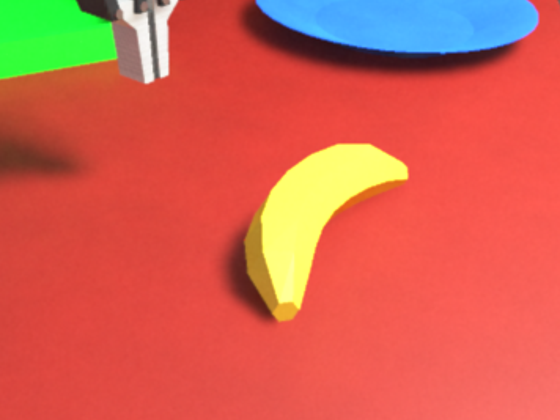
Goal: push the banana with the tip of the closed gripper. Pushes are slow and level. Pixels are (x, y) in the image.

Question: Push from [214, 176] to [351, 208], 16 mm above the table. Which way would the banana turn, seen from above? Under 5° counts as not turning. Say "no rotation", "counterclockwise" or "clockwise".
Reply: clockwise
